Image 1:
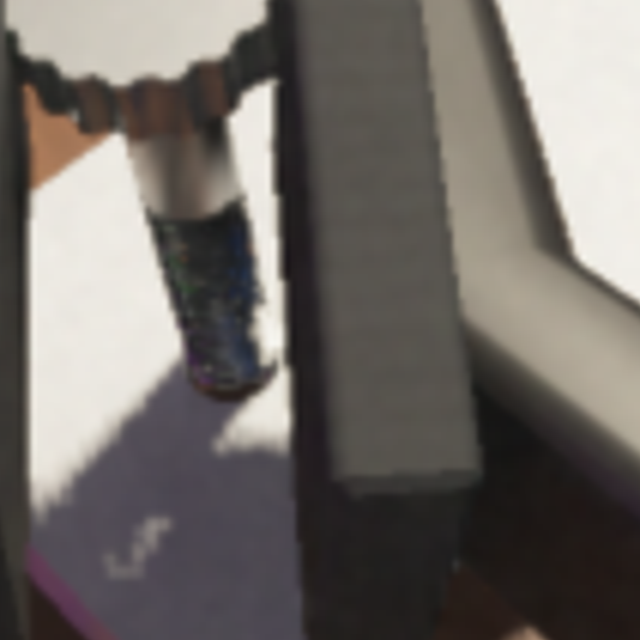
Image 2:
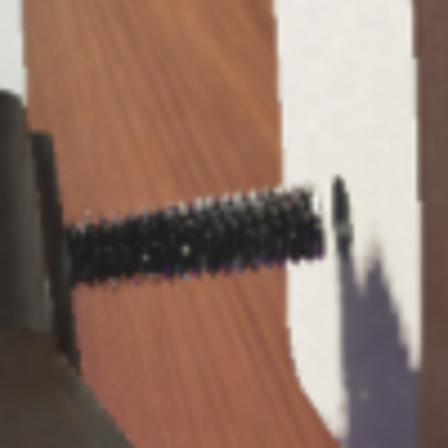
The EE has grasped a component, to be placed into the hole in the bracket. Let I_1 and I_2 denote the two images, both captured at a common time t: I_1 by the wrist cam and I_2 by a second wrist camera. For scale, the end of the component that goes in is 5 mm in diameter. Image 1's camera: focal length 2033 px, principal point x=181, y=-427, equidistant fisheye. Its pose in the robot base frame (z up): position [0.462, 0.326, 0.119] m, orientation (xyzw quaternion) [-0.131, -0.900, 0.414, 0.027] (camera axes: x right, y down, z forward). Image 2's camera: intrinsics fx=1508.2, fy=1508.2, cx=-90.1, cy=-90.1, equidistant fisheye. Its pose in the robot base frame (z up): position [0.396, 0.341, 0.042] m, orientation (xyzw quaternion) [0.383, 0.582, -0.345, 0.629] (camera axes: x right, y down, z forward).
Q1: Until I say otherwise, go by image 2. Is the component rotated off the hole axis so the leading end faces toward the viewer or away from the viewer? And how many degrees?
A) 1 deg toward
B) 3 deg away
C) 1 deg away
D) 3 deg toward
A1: D
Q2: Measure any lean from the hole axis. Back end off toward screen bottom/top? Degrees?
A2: Toward screen bottom, 2°
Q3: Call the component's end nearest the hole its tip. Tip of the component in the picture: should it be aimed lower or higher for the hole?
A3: lower
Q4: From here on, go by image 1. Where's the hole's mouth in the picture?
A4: x=231, y=359
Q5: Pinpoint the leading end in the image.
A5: x=230, y=348
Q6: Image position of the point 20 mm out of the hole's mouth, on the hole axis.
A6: x=214, y=160
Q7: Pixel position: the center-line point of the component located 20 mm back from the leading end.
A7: x=180, y=145
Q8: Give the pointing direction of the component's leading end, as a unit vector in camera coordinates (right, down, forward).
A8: [0.13, 0.75, 0.65]
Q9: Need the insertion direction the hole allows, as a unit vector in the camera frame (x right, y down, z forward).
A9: [0.06, 0.75, 0.66]
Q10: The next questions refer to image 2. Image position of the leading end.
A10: x=318, y=221
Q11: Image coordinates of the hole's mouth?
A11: x=341, y=218
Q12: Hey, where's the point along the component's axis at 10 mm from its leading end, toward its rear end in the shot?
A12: x=147, y=246
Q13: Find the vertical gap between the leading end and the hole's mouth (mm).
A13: 1.4
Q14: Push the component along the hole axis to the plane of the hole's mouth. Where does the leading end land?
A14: x=341, y=218
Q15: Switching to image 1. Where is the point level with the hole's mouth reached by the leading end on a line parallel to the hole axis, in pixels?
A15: x=231, y=359
